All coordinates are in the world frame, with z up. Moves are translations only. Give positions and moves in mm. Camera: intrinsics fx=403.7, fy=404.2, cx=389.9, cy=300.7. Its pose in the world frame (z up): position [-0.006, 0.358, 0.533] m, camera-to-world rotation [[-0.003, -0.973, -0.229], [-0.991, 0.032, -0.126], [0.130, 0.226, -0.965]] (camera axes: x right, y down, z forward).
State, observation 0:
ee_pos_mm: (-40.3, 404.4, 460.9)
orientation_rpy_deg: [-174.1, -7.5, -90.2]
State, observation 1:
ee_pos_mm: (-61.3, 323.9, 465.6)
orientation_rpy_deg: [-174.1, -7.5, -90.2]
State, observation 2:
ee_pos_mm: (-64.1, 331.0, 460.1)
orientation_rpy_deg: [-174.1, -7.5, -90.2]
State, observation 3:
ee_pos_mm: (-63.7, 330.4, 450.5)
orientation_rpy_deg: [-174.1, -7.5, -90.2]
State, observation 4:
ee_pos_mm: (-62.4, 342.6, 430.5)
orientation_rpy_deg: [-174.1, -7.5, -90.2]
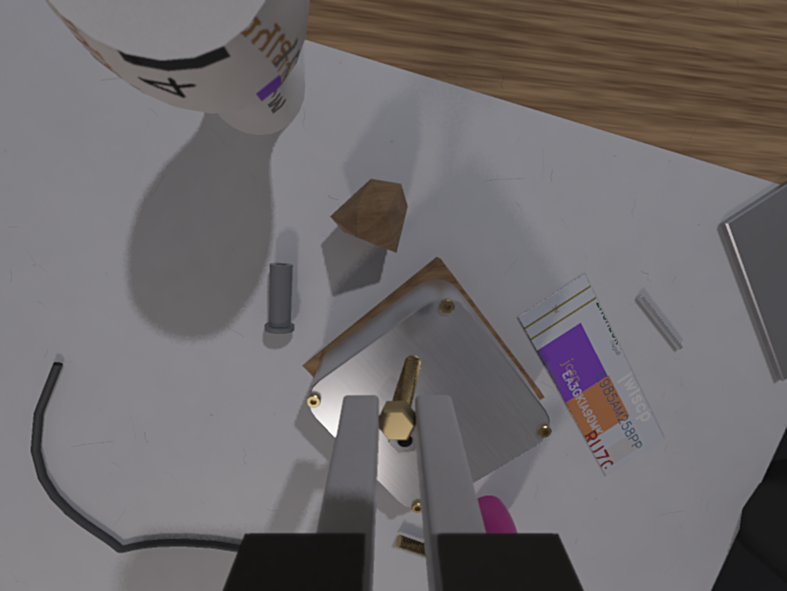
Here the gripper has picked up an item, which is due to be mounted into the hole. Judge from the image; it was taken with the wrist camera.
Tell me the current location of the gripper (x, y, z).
(-62.4, 342.6, 430.5)
